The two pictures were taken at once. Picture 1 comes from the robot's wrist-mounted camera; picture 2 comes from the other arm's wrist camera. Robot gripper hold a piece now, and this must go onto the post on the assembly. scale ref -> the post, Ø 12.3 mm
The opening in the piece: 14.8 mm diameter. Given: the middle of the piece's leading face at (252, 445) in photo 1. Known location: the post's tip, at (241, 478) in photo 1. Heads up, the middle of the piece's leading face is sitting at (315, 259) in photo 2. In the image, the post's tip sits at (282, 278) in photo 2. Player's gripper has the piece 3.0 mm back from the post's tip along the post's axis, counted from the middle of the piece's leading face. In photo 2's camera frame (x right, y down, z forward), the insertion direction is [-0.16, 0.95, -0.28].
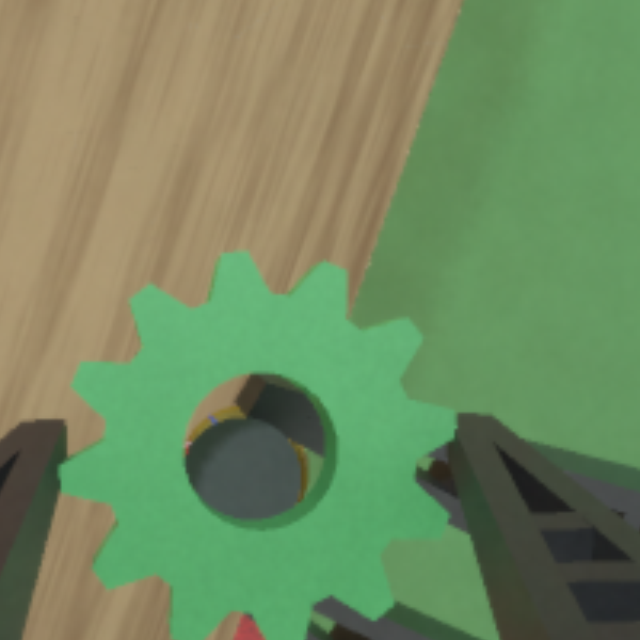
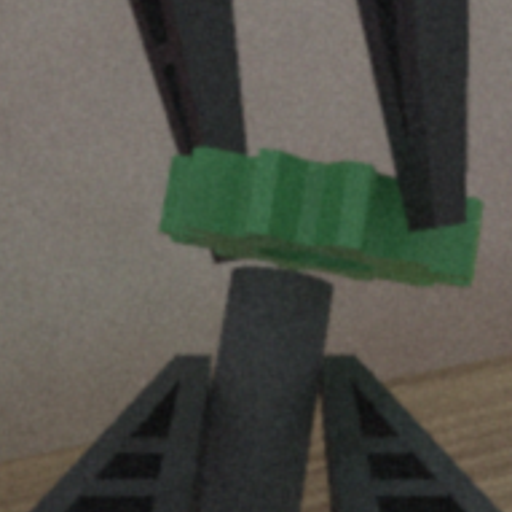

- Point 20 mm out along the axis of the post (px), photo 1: (238, 483)
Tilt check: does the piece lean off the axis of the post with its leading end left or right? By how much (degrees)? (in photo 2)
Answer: 0.0°
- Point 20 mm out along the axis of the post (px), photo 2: (308, 119)
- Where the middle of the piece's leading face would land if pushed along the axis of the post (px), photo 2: (311, 284)
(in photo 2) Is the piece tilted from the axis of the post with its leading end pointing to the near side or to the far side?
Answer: Far side
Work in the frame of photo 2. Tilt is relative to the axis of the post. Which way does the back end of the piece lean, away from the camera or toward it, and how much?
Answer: Toward the camera, 6.0 degrees.
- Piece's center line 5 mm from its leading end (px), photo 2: (321, 218)
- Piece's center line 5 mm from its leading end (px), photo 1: (257, 448)
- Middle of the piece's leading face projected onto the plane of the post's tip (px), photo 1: (252, 445)
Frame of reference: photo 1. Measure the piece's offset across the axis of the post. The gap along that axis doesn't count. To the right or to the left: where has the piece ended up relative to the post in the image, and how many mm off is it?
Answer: To the right, 1.2 mm
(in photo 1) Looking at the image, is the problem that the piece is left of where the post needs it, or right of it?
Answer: It's right of it.
